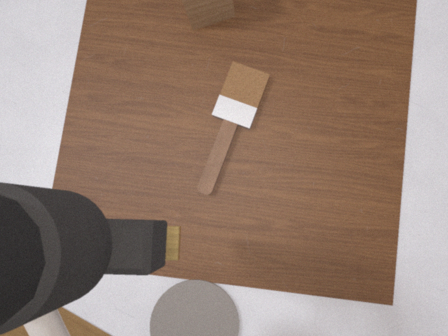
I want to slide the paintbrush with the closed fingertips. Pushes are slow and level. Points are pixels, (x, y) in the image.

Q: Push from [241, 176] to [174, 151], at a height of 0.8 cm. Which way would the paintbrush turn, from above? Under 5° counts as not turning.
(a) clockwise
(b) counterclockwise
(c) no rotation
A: a
